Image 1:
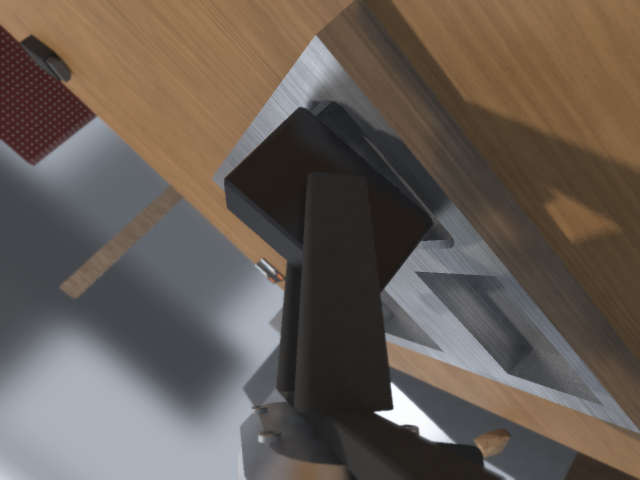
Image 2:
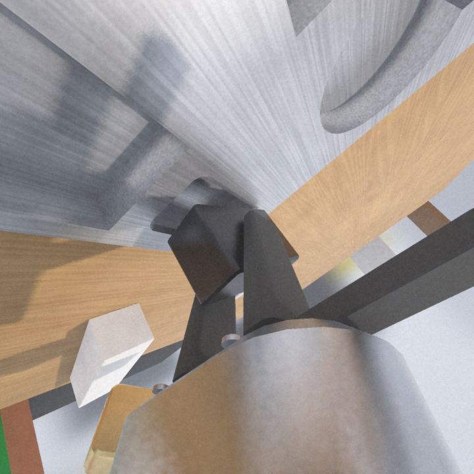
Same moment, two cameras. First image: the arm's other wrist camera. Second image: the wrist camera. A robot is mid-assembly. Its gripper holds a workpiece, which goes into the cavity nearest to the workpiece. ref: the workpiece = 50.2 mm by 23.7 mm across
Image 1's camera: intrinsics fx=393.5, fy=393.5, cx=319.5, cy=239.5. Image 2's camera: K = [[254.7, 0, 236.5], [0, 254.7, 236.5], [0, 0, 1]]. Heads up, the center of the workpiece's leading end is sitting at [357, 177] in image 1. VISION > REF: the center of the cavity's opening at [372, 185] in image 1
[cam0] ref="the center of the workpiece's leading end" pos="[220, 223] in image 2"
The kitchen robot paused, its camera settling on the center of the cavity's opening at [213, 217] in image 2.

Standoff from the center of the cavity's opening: 2 mm
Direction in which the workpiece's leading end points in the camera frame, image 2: [-0.52, -0.77, 0.36]
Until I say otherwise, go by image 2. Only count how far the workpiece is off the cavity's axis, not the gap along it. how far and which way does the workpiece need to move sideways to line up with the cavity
1 mm left
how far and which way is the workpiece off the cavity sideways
1 mm right
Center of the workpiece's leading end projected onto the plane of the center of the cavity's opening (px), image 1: [361, 173]
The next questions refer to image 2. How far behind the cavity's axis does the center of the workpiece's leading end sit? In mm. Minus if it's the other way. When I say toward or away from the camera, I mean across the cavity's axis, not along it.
5
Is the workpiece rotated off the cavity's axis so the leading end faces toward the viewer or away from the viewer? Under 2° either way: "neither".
neither
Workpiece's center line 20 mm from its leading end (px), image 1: [315, 224]
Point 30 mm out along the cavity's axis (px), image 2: [248, 272]
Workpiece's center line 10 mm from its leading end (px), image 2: [231, 239]
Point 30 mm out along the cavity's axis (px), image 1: [310, 256]
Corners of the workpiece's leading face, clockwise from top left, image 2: [194, 203], [262, 209], [238, 236], [167, 240]
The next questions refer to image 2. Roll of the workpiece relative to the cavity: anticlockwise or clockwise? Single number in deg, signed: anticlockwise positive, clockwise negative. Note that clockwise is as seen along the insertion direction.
16
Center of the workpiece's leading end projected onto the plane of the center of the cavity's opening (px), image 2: [218, 220]
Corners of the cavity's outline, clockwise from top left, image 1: [297, 131], [332, 101], [453, 243], [400, 246]
